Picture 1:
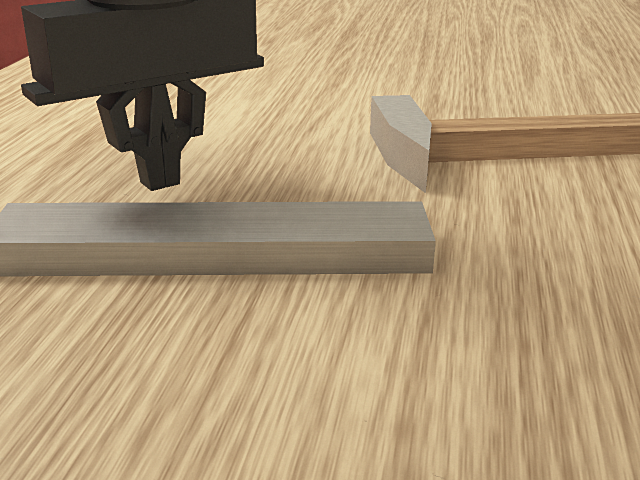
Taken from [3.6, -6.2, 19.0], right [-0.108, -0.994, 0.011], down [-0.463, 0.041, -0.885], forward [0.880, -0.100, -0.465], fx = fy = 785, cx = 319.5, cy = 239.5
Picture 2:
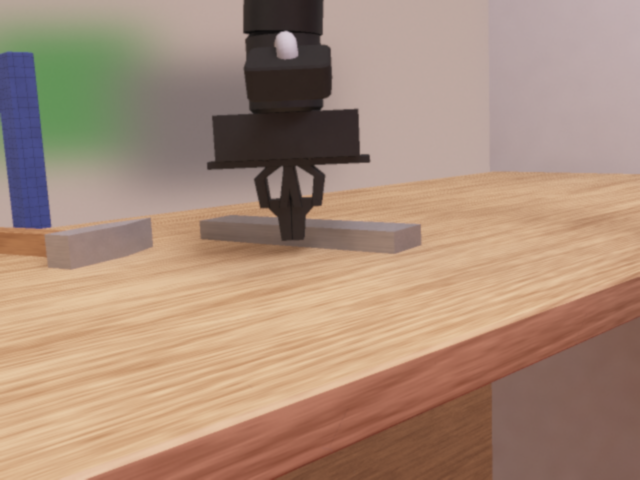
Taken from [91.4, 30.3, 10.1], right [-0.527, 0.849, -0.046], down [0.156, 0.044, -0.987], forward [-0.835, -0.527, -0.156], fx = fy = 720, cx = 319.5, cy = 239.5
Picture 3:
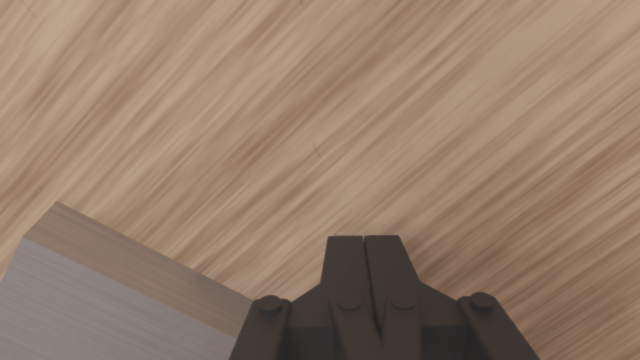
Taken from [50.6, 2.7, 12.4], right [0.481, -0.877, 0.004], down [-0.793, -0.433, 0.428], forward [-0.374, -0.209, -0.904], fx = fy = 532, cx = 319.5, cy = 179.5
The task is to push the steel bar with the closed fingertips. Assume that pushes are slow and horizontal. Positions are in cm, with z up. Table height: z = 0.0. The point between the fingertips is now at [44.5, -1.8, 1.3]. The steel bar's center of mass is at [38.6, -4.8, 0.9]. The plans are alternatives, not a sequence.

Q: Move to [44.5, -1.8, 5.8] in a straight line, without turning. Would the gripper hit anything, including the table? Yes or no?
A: No

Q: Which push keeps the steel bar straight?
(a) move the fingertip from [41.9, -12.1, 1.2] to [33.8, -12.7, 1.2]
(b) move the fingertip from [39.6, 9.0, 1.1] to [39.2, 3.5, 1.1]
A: (b)

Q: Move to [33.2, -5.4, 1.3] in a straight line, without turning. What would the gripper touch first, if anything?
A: The steel bar

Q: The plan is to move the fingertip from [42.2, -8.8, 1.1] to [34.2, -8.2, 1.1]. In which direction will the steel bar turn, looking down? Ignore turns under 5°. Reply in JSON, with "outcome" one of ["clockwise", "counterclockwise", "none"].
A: {"outcome": "clockwise"}

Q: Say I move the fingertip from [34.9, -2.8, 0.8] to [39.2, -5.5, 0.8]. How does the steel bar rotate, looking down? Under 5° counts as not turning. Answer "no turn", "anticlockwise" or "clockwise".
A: no turn

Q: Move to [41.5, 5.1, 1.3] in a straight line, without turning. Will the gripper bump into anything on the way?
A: Yes

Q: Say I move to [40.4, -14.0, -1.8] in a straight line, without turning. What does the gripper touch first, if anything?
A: The table
